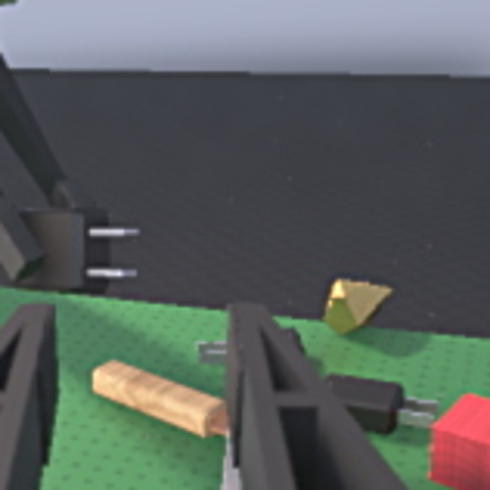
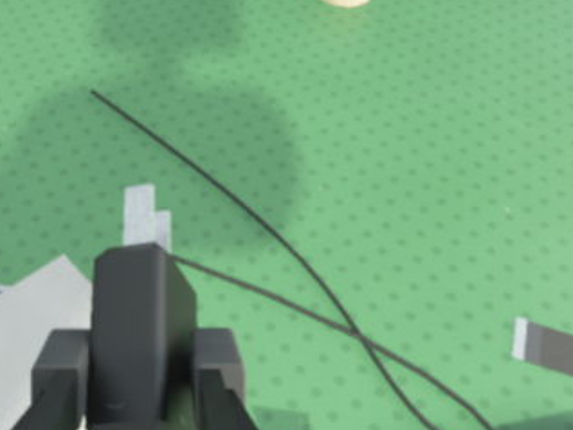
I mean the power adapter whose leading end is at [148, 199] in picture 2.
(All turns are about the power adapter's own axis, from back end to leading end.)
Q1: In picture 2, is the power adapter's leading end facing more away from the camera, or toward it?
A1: away

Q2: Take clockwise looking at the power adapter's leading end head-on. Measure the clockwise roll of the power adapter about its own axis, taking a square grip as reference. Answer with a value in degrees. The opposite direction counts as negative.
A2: 17

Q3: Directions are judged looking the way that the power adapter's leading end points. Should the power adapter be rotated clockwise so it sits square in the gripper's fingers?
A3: yes
